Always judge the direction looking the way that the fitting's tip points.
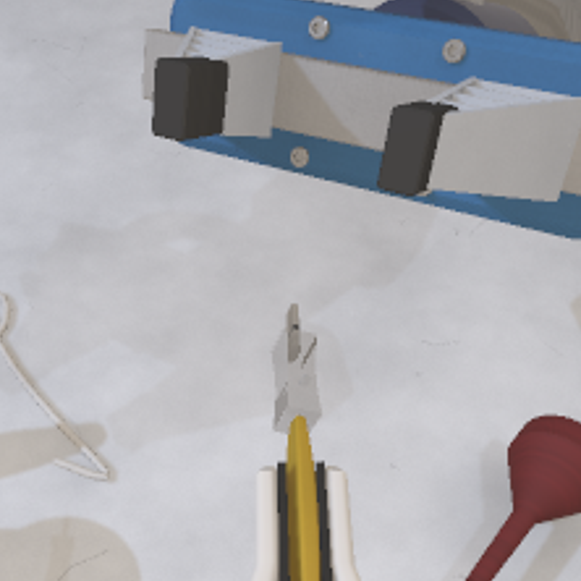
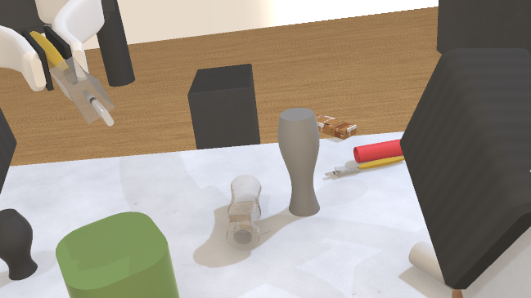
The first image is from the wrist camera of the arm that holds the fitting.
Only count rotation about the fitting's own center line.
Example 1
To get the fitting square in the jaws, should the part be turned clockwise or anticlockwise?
anticlockwise

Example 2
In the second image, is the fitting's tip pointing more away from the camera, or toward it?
toward
